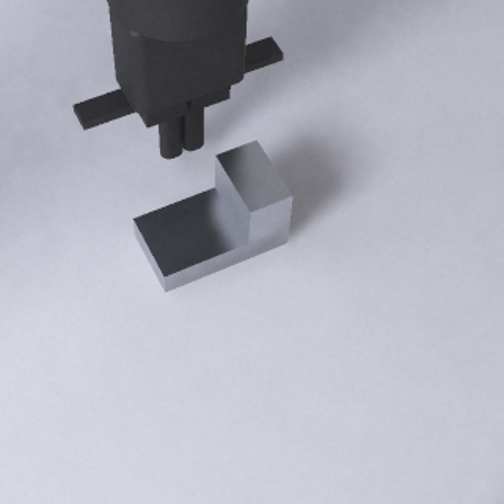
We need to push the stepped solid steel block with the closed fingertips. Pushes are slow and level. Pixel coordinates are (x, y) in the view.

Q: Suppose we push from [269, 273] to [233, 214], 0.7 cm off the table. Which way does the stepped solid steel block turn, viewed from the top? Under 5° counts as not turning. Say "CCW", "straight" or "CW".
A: CCW
